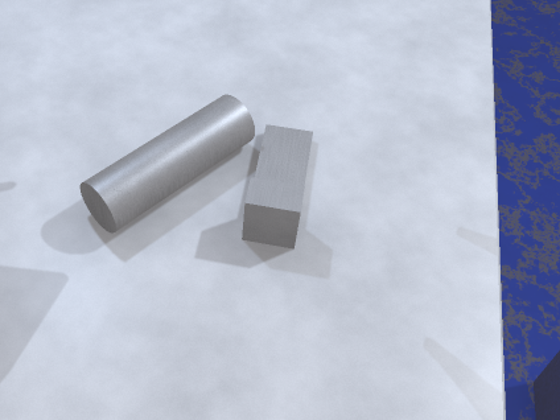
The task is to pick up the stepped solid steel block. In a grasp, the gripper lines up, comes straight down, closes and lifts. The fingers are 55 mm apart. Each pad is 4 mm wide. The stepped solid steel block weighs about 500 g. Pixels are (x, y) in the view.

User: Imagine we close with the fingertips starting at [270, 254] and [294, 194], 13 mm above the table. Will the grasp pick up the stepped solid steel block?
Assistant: Yes.
